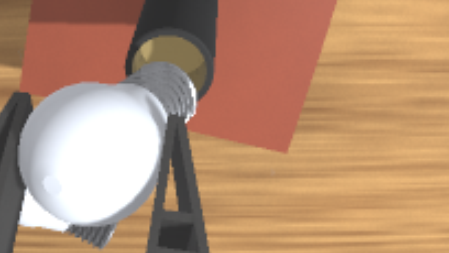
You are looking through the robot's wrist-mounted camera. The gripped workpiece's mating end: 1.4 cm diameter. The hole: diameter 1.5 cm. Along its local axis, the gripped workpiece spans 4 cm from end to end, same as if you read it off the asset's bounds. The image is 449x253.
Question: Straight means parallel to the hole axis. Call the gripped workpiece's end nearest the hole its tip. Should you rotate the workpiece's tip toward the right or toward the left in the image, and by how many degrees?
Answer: Toward the left, 20°
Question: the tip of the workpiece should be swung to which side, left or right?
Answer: left
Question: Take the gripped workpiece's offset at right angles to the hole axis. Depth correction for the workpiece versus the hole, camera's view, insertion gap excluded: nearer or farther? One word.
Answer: nearer
